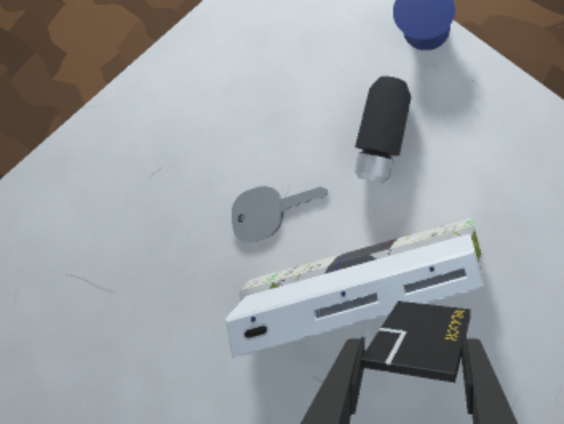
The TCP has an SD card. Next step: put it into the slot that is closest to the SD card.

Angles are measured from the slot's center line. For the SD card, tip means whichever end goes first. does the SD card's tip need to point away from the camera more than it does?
no
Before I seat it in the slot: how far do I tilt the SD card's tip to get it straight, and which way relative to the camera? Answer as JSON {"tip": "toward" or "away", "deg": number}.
{"tip": "toward", "deg": 3}
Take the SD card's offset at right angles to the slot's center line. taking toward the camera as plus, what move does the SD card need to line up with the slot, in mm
-4.9 mm
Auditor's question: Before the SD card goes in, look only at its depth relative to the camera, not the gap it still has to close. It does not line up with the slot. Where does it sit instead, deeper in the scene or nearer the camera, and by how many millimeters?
Nearer the camera, 4.9 mm
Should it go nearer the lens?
No
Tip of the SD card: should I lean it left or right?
Left.
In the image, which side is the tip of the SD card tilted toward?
Right
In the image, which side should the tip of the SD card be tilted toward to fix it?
Left
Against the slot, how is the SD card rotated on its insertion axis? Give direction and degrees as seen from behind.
Clockwise 15°
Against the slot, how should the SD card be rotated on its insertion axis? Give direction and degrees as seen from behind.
Anticlockwise 15°
